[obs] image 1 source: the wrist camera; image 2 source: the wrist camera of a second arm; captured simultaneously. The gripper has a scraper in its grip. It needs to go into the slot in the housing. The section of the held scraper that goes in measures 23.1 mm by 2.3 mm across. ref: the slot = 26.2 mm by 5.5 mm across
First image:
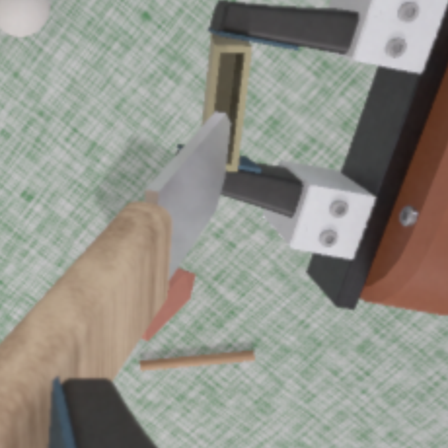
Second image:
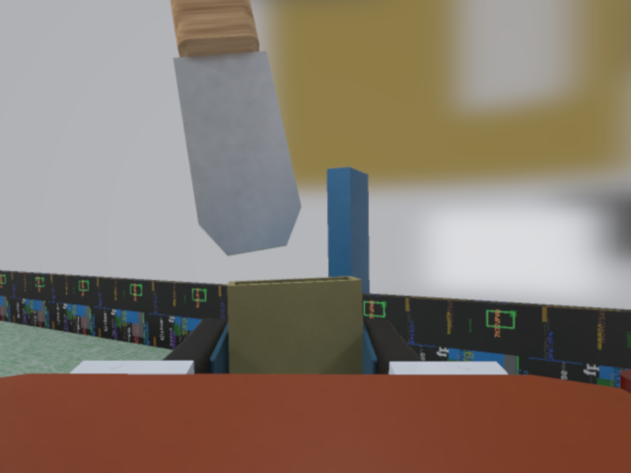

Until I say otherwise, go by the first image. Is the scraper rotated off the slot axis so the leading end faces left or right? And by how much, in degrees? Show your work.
Leading end at (225, 150)
50 mm back along its center line: (151, 247)
If it were straight, that would be at (236, 219)
The difference has a component of 82.4 px left
At about 5.95 px/mm, that's 82.4 / 5.95 = 13.8 mm
Its rear end leans asin(13.8 / 50) = 16° that way, so its leading end points right
Answer: 16° right

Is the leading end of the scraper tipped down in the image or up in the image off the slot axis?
Up

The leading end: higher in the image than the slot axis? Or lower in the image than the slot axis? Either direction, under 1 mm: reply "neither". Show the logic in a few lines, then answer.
Leading end at (225, 150), slot at (226, 109)
Gap along the axis ≈ 7.1 mm
Pushed straight in, it lands at (223, 143)
Its miss has a component of 33.7 px down in the image
Scale that way ≈ 4.22 px/mm
Offset = 33.7 / 4.22 = 8.0 mm
Answer: Lower
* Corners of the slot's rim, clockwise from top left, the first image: (220, 52), (245, 52), (231, 165), (208, 163)
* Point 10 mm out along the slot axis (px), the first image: (227, 118)
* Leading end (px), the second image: (257, 250)
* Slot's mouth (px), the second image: (294, 280)
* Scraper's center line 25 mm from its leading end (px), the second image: (238, 149)
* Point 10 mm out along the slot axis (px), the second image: (293, 236)
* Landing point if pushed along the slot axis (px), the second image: (258, 282)
